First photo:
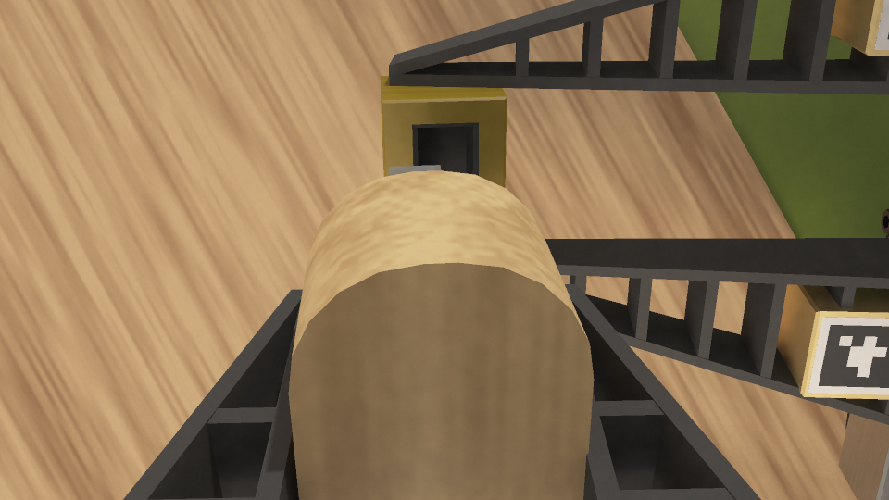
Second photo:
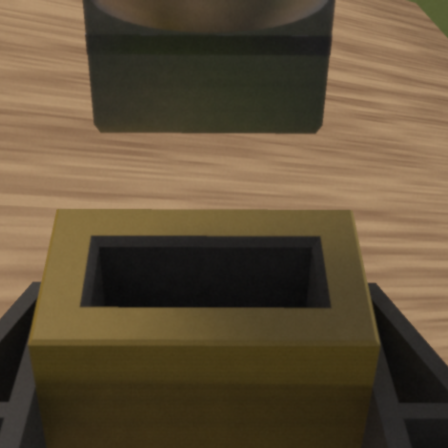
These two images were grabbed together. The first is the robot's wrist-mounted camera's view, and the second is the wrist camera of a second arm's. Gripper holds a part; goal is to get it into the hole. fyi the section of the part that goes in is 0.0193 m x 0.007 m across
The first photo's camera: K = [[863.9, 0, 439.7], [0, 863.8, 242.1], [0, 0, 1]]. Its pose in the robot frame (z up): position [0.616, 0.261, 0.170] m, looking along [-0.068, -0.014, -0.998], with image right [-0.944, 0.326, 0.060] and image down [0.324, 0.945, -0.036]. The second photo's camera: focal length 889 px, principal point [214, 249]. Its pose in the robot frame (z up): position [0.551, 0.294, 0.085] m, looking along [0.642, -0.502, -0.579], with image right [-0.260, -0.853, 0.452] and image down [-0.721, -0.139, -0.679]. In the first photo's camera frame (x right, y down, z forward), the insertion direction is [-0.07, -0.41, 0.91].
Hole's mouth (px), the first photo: [446, 192]
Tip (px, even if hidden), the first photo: [416, 227]
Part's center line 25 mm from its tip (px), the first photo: [425, 312]
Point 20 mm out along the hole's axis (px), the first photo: [457, 245]
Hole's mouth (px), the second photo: [205, 270]
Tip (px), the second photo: [208, 112]
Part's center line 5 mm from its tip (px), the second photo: [208, 61]
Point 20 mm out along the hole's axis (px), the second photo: [206, 81]
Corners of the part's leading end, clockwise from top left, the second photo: [107, 92], [309, 94], [315, 133], [100, 132]
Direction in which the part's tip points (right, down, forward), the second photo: [-0.01, 0.76, 0.65]
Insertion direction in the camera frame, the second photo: [-0.01, 0.76, 0.65]
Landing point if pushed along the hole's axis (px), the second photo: [207, 234]
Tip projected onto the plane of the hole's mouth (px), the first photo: [412, 193]

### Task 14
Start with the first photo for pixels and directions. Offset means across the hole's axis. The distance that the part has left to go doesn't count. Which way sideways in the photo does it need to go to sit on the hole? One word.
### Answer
right

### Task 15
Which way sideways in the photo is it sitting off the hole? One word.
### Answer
left

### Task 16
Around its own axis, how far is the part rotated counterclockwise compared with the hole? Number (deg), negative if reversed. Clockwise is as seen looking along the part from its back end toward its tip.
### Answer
0

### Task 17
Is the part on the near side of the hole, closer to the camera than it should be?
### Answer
Yes

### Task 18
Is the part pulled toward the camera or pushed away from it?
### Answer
pulled

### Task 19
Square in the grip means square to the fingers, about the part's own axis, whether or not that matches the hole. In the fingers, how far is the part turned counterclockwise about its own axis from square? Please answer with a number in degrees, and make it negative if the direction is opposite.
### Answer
0
